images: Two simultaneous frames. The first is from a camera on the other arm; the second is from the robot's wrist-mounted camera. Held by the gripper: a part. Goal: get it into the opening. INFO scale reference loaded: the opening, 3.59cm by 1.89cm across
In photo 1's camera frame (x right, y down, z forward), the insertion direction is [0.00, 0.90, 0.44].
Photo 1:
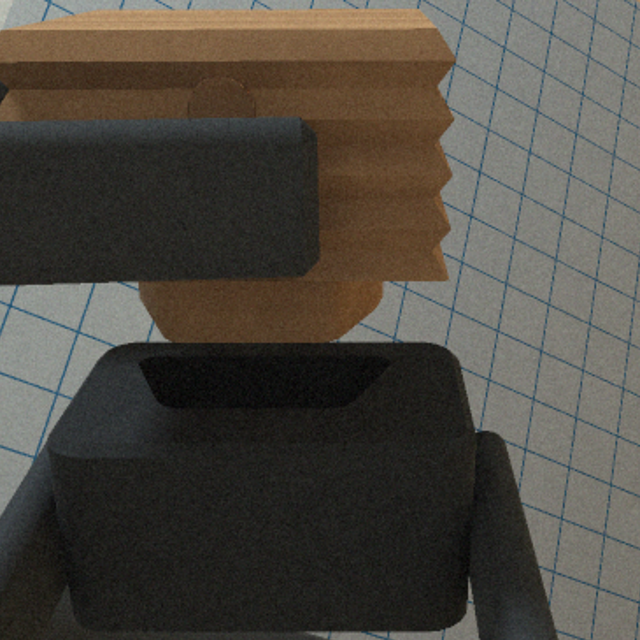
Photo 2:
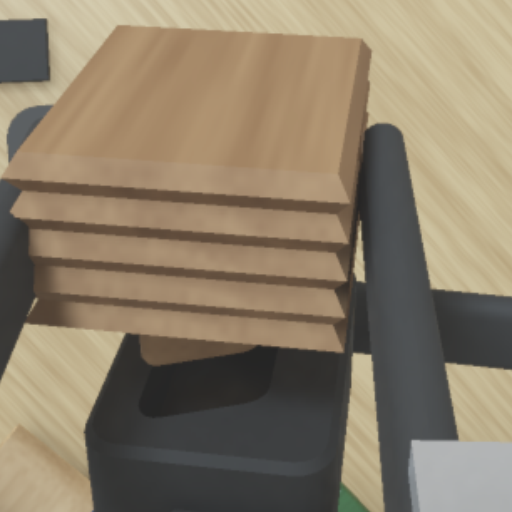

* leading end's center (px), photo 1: (257, 322)
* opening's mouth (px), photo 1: (260, 380)
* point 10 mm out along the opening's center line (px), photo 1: (257, 310)
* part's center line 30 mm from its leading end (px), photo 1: (244, 83)
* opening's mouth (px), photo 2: (220, 343)
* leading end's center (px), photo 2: (218, 301)
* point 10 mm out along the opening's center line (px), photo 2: (218, 293)
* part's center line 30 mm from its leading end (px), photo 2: (212, 133)
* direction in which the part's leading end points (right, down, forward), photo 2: [-0.01, 0.88, 0.48]
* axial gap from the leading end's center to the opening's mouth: 8.4 mm
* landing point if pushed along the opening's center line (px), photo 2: (219, 343)
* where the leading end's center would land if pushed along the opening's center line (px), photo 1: (260, 380)
